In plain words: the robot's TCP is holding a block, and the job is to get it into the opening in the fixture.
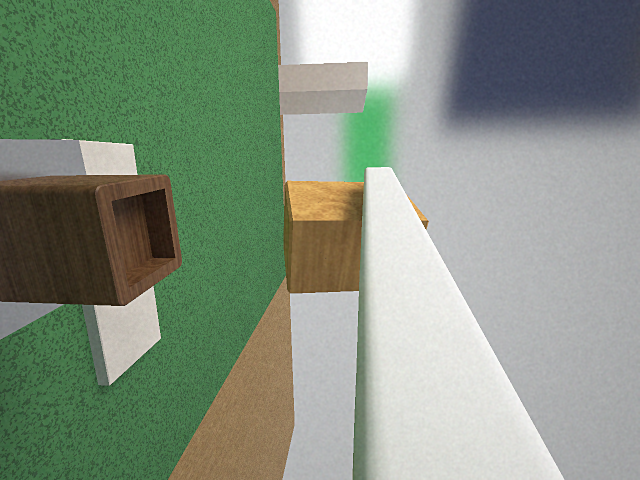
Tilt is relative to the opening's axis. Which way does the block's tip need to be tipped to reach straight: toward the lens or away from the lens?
Away from the lens, by 15°.

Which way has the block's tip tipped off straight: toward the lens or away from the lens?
Toward the lens, by 15°.

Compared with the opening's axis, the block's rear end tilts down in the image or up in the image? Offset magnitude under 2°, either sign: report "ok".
ok

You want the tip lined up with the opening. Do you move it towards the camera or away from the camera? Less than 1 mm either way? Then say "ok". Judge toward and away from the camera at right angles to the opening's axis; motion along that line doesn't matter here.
ok

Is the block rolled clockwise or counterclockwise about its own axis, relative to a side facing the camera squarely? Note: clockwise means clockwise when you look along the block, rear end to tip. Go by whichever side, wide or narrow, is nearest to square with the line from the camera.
Counterclockwise

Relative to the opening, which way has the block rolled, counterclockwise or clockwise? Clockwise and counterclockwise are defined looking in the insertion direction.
Counterclockwise

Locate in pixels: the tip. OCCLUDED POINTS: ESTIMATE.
(285, 235)

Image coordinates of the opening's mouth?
(148, 234)

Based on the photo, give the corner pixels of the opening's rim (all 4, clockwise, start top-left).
(111, 201), (164, 188), (175, 258), (129, 287)

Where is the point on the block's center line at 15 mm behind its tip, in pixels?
(332, 234)

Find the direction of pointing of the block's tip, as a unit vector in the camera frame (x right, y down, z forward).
[-0.99, 0.01, -0.17]

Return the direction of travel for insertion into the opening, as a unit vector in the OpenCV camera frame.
[-0.99, -0.01, 0.10]

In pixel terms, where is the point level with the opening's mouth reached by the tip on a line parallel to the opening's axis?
(148, 233)

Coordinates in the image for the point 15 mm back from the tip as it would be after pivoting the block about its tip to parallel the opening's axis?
(333, 235)
